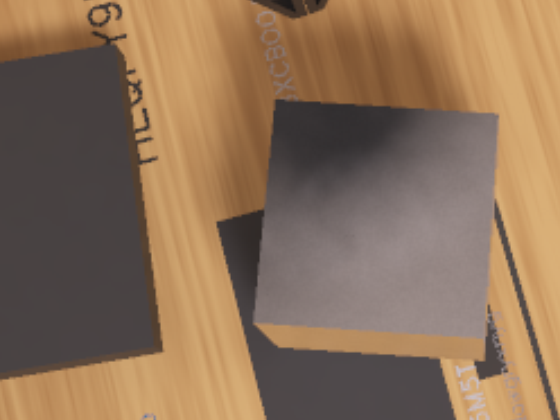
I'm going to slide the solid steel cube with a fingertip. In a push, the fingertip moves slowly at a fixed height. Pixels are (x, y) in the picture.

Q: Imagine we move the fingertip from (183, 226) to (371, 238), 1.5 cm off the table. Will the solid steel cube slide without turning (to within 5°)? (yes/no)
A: yes
